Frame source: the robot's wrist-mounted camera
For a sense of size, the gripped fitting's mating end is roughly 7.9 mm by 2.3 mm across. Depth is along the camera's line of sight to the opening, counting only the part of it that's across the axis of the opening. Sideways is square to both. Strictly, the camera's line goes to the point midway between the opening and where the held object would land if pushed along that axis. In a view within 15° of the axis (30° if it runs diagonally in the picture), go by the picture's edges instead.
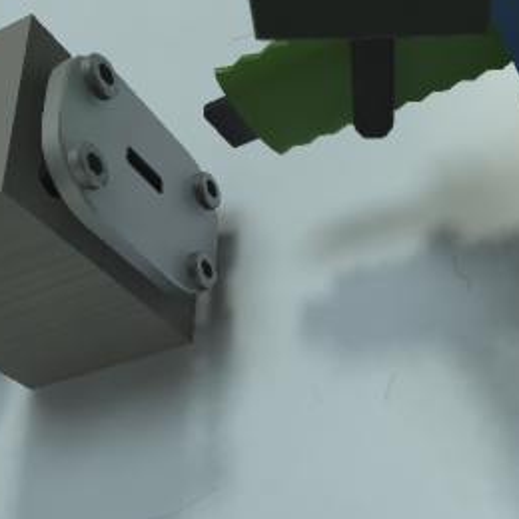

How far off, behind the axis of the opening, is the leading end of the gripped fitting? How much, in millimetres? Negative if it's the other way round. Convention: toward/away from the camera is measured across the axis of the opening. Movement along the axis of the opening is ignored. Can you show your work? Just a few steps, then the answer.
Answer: Tip at x=219, y=127, opening at x=145, y=170
Gap along the axis ≈ 14.2 mm
Pushed straight in, it lands at x=144, y=156
Its miss has a component of 4.9 px away from the viewer
Scale that way ≈ 3.21 px/mm
Offset = 4.9 / 3.21 = 1.5 mm
Answer: +1.5
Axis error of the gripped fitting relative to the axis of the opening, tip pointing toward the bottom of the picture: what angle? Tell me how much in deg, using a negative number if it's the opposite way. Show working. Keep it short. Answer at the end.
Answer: Tip at x=219, y=127
30 mm back along its center line: x=393, y=52
If it were straight, that would be at x=399, y=56
The difference has a component of 5.2 px toward the top of the picture
At about 8.02 px/mm, that's 5.2 / 8.02 = 0.6 mm
Its tail end leans asin(0.6 / 30) = 1° that way, so its tip points toward the bottom of the picture
Answer: +1
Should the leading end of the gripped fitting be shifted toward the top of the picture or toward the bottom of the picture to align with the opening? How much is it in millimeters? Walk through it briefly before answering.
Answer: Tip at x=219, y=127, opening at x=145, y=170
Gap along the axis ≈ 14.2 mm
Pushed straight in, it lands at x=144, y=156
Its miss has a component of 13.2 px toward the top of the picture
Scale that way ≈ 6.97 px/mm
Offset = 13.2 / 6.97 = 1.9 mm
Answer: 1.9 mm down
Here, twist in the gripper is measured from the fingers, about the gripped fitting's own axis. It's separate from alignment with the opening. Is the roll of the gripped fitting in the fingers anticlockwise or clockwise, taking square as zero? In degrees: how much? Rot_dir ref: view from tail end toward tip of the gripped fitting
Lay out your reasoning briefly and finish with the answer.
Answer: Across its tip, its midline runs from x=202, y=109 to x=235, y=144
Square in the fingers, that would run from x=202, y=109 to x=235, y=144
So it's rolled about 0°
Answer: 0°
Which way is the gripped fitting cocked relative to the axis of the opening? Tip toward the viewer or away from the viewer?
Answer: Away
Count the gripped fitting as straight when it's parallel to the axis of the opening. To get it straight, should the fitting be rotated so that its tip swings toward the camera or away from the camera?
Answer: Toward the camera
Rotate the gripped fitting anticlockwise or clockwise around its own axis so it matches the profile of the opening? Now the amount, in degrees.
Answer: 0°
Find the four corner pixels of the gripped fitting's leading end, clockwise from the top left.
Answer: x=203, y=103, x=235, y=138, x=234, y=150, x=202, y=115
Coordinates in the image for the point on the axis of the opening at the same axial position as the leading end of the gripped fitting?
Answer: x=220, y=141
